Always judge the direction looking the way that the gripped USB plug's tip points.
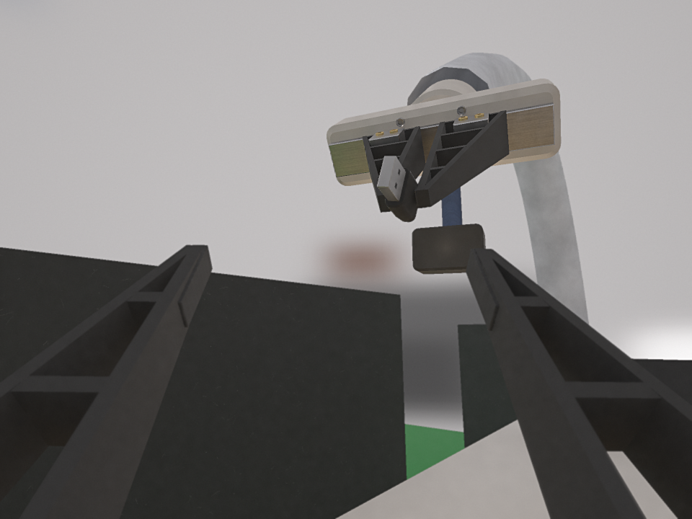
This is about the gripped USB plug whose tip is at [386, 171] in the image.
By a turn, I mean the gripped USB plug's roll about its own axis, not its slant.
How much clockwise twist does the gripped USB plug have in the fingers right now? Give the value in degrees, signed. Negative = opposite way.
-12

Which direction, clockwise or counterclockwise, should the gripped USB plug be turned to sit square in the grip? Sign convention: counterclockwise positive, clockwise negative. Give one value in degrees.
-12
